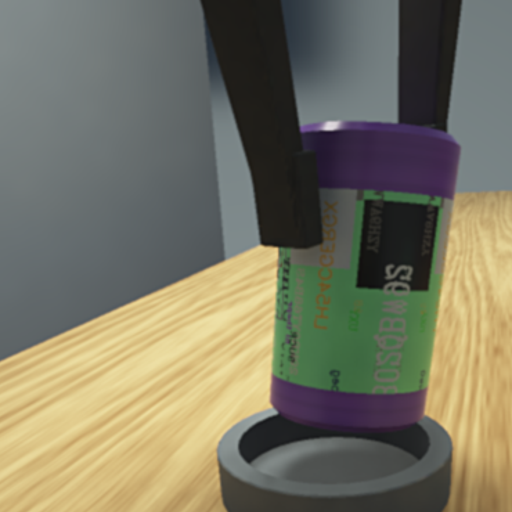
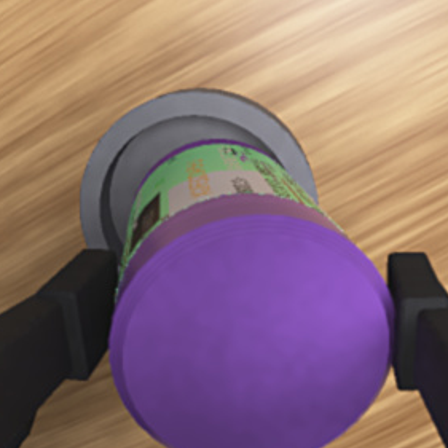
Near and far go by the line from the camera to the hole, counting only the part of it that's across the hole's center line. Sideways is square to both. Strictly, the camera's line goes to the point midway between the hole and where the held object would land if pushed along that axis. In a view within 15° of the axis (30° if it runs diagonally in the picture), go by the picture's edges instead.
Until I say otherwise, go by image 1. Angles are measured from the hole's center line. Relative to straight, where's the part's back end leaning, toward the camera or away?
It's leaning away from the camera.

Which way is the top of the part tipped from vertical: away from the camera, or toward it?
away

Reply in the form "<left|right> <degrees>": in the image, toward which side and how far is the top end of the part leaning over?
right 6.5

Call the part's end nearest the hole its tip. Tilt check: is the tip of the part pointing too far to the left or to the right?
left

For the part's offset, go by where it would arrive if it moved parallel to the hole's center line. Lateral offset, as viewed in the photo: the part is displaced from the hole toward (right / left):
Right

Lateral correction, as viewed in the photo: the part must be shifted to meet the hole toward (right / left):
Left

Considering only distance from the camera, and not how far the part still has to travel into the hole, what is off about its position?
It is too far from the camera

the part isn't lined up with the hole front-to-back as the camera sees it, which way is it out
back, away from the camera
